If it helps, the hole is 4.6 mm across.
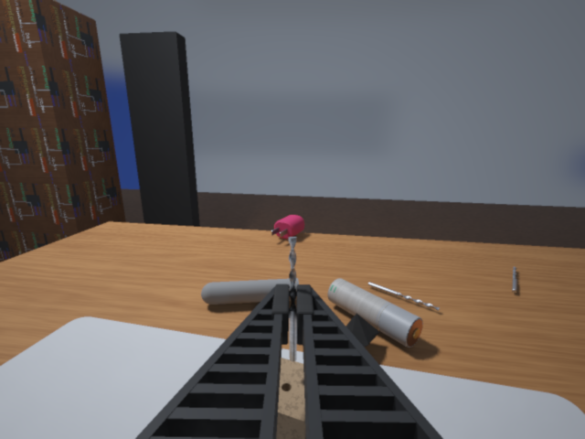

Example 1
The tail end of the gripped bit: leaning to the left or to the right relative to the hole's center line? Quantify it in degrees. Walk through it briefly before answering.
Lower end at (293, 359)
50 mm back along its center line: (292, 262)
If it were straight, that would be at (294, 262)
The difference has a component of 2.0 px to the left
At about 2.34 px/mm, that's 2.0 / 2.34 = 0.9 mm
Its tail end leans asin(0.9 / 50) = 1° that way, so its lower end points to the right
Answer: 1° left
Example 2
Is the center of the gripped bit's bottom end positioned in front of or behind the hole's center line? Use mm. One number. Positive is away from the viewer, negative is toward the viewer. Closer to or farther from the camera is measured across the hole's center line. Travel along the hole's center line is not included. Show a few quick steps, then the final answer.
Lower end at (293, 359), hole at (286, 387)
Gap along the axis ≈ 10.0 mm
Pushed straight in, it lands at (292, 376)
Its miss has a component of 10.2 px away from the viewer
Scale that way ≈ 1.7 px/mm
Offset = 10.2 / 1.7 = 6.0 mm
Answer: 6.0
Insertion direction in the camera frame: [-0.01, 0.96, 0.27]
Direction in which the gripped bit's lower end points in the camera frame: [0.01, 0.96, 0.28]
